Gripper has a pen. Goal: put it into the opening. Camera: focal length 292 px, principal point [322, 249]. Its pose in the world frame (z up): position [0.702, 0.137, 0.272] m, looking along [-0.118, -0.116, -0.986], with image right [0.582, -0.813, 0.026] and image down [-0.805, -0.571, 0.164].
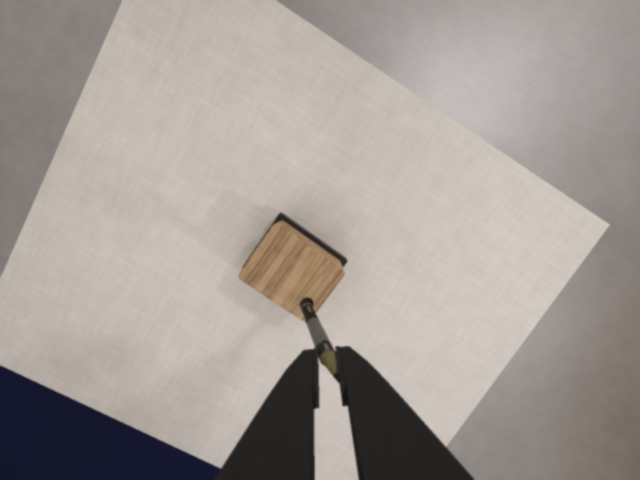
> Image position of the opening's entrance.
[307, 303]
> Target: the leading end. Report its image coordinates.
[305, 304]
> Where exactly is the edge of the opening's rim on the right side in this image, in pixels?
[313, 304]
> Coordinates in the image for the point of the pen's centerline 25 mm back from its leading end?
[309, 314]
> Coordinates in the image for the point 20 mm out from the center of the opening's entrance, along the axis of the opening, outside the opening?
[306, 313]
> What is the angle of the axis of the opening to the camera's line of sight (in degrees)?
20
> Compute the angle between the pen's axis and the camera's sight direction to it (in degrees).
19
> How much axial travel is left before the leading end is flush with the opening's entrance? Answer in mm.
1 mm
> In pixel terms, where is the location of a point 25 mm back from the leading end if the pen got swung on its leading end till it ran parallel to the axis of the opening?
[303, 316]
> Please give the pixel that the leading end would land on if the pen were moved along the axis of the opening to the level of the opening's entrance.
[305, 303]
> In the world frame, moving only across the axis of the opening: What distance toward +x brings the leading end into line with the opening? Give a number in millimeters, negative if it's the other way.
+1
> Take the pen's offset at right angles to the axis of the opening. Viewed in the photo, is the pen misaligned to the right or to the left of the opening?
Left
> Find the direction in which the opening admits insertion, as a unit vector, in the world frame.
[0.00, 0.00, -1.00]
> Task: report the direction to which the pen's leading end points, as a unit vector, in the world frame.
[-0.13, 0.11, -0.99]
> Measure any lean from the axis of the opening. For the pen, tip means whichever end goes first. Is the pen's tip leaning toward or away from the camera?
It's leaning away from the camera.
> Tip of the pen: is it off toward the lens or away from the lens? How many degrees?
Away from the lens, 4°
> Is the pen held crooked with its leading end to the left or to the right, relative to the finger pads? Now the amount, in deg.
10 degrees left
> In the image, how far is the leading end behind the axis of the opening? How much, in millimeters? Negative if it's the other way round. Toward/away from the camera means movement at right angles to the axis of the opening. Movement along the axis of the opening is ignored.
0
